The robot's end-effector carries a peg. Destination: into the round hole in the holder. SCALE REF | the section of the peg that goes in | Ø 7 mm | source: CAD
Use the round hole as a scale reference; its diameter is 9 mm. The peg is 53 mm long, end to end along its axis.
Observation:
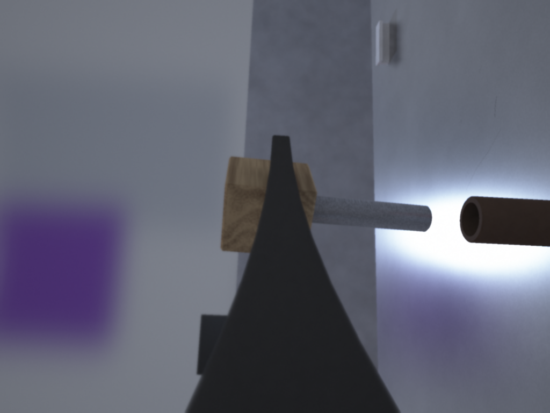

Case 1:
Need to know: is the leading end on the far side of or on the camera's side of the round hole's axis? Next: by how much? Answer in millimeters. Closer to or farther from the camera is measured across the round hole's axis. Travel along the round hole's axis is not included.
Far side, 0.4 mm
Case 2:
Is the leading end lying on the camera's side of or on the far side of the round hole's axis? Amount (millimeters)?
Far side, 0.4 mm
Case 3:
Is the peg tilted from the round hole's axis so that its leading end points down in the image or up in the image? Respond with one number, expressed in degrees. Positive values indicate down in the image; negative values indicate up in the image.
2
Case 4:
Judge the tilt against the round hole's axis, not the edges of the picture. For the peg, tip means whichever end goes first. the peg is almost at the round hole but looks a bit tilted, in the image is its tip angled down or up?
its tip is angled down.
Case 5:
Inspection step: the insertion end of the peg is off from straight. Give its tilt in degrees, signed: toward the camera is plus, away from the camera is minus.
-2°
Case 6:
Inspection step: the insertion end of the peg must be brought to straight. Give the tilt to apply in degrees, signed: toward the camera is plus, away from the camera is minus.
2°
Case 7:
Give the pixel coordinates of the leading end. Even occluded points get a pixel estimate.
(427, 219)
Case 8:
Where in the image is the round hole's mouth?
(470, 219)
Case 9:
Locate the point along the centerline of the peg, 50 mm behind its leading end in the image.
(235, 202)
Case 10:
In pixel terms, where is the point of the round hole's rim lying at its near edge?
(479, 219)
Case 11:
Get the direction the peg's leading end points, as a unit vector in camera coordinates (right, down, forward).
[0.99, 0.09, 0.09]
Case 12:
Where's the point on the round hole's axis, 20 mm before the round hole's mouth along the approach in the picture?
(394, 215)
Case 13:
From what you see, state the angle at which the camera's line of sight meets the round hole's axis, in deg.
62 degrees
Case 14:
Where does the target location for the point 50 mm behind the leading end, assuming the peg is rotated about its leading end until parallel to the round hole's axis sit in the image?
(235, 209)
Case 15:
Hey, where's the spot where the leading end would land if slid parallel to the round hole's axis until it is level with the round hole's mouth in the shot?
(469, 221)
